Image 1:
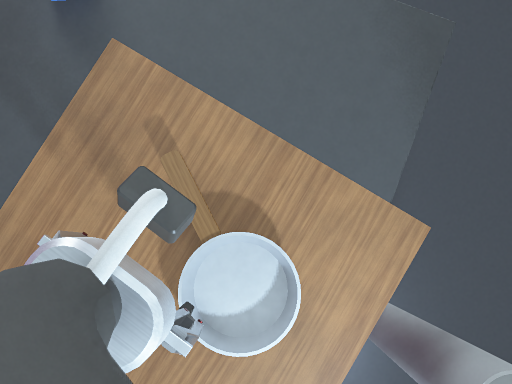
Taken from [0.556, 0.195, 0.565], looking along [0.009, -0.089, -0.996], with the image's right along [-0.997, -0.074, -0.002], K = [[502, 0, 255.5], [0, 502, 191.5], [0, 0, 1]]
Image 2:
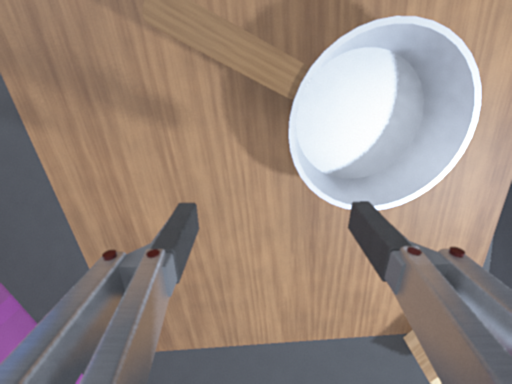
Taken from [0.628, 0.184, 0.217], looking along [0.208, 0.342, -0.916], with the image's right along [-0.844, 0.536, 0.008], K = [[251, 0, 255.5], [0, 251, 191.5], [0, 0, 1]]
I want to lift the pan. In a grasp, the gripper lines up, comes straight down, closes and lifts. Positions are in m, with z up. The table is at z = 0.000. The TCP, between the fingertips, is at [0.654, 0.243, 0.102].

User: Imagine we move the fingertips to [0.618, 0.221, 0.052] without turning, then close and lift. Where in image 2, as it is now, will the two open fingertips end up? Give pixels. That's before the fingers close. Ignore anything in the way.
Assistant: [237, 126] and [359, 125]

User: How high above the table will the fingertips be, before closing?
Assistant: 0.052 m

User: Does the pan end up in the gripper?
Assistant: No.
